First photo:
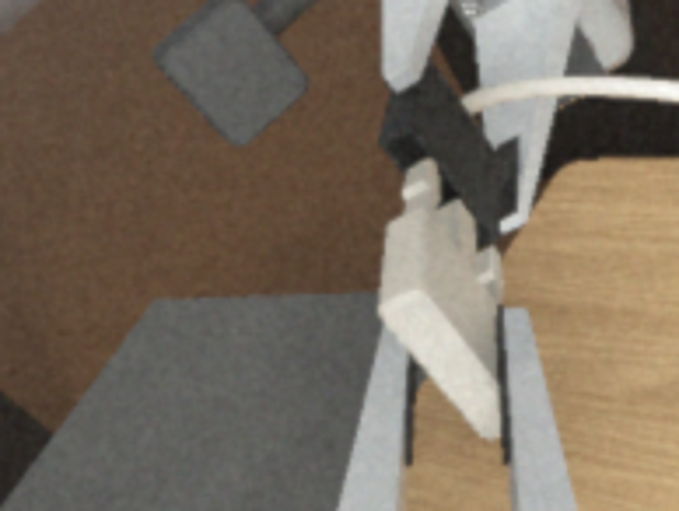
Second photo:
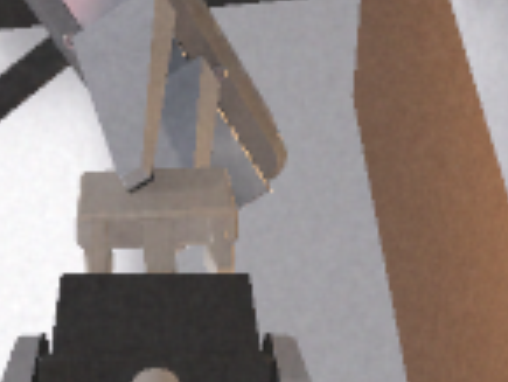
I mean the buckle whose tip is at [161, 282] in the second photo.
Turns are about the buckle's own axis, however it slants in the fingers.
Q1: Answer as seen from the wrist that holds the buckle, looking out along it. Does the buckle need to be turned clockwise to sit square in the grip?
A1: Yes
